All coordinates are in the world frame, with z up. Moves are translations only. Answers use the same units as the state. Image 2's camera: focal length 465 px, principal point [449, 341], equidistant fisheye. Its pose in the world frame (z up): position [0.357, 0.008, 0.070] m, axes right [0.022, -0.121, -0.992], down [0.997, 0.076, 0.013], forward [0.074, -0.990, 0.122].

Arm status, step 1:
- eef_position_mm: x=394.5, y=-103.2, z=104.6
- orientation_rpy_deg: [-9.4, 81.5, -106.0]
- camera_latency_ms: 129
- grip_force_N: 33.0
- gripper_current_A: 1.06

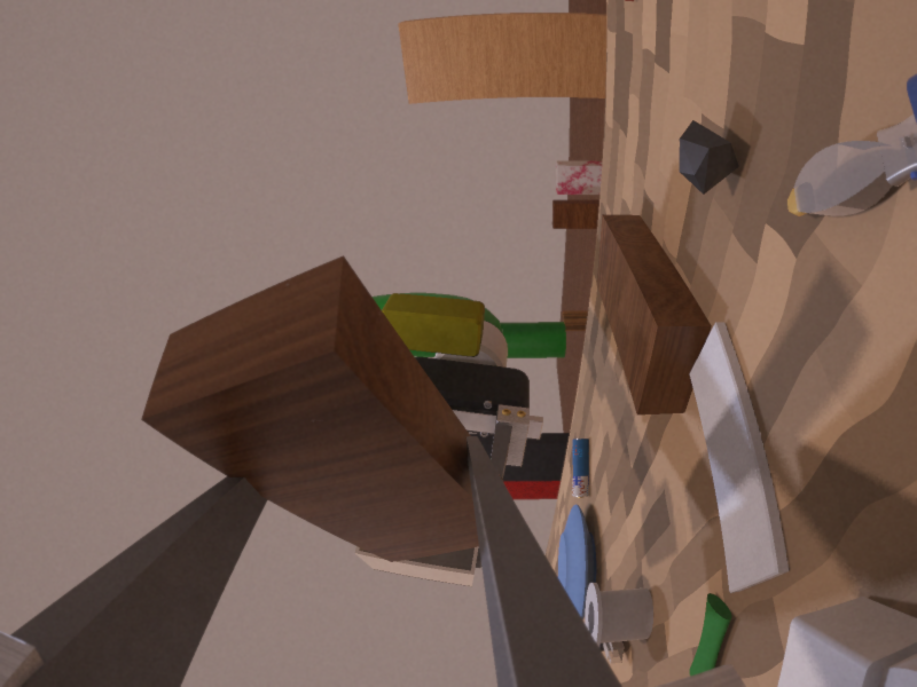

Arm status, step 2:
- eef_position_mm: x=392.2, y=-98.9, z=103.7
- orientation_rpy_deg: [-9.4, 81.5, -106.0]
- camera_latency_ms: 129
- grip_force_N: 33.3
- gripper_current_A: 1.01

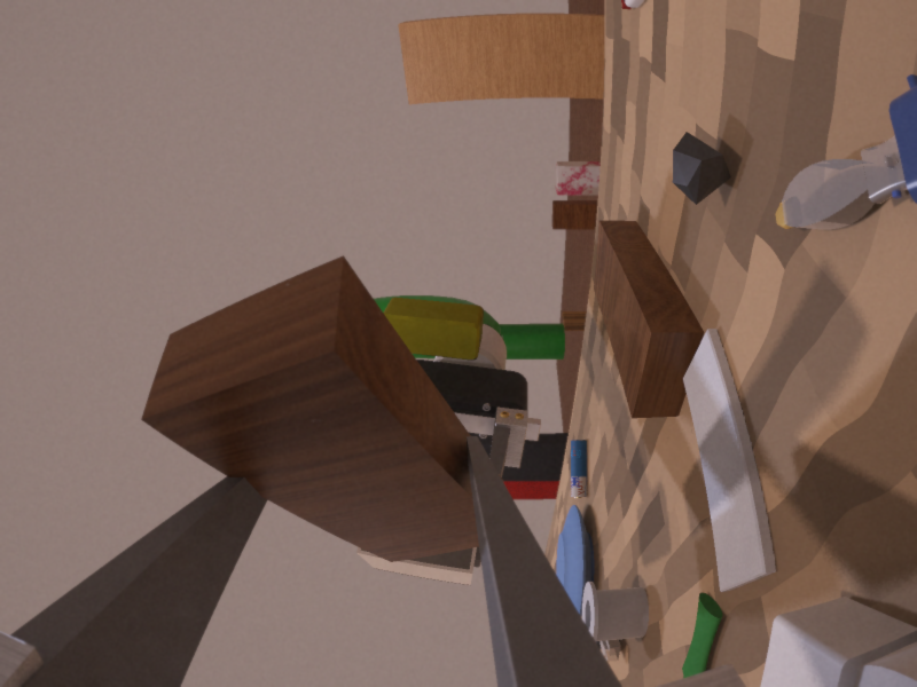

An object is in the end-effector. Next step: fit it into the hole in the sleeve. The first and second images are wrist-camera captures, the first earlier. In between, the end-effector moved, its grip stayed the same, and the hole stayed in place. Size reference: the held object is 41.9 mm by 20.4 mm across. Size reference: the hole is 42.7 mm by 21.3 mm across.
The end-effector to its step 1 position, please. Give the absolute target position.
x=394.5, y=-103.2, z=104.6

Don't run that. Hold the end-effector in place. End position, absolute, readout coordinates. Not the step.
x=392.2, y=-98.9, z=103.7
